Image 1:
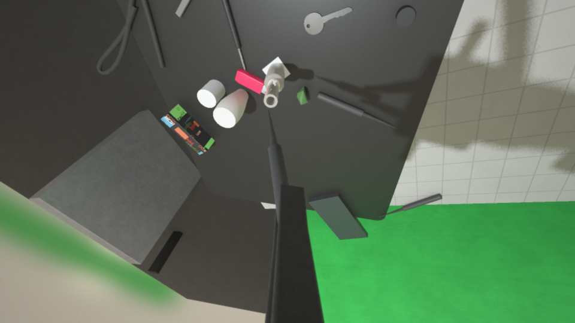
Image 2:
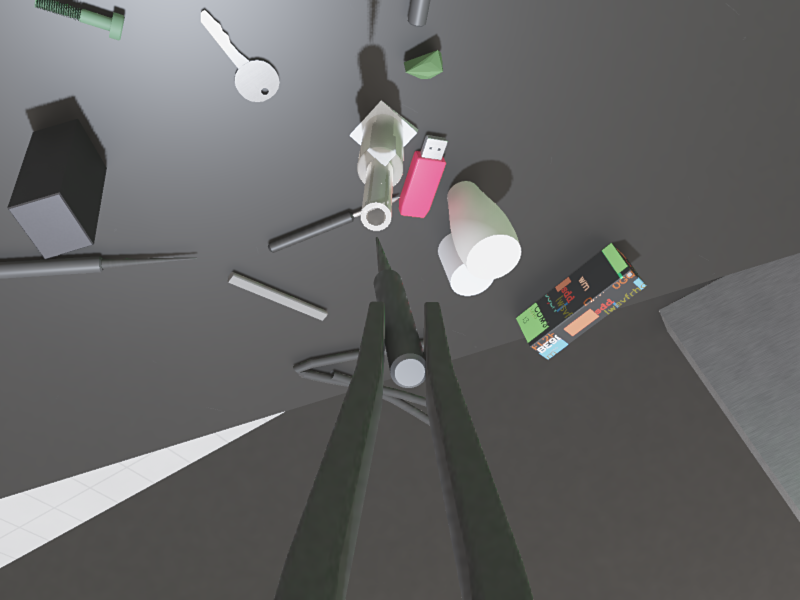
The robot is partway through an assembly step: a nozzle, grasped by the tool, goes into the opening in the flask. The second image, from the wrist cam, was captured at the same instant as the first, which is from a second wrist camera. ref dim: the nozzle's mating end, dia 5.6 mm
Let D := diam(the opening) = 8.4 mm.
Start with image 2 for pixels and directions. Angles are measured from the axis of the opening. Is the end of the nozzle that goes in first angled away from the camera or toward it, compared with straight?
away
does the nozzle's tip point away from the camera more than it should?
yes
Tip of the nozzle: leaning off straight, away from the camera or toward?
Away
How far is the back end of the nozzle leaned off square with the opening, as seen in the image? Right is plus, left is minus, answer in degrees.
5°
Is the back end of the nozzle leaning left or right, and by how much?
Right, 5°
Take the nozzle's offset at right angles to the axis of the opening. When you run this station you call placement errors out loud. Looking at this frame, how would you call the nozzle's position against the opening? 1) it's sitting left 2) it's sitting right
2
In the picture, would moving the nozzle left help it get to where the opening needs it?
Yes
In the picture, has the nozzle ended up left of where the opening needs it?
No
